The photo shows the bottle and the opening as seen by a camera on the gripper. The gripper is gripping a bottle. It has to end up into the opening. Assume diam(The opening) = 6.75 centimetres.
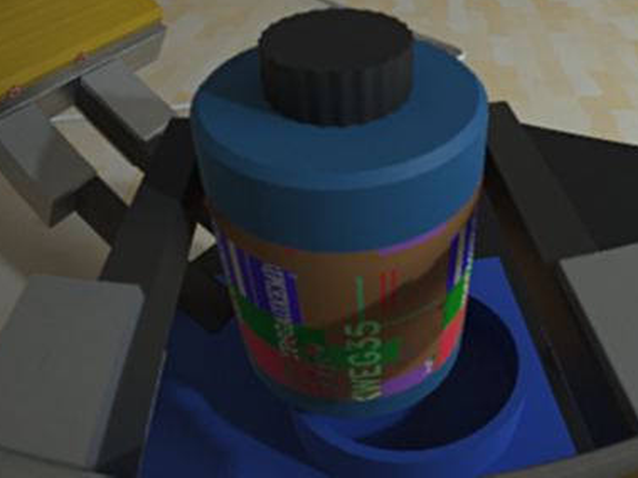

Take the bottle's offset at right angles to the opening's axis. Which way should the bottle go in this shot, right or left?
It should go right.

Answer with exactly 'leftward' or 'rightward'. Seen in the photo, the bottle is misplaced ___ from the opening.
leftward

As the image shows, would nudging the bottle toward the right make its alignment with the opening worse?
No

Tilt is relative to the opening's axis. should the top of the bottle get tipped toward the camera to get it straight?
no

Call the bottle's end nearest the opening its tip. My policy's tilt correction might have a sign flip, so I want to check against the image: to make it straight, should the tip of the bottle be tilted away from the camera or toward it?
The tip should be tilted toward the camera.

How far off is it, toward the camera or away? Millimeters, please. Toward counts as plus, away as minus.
-6.7 mm

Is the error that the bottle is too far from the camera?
Yes

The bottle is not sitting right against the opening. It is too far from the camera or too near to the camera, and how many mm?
Too far from the camera, by 6.7 mm.
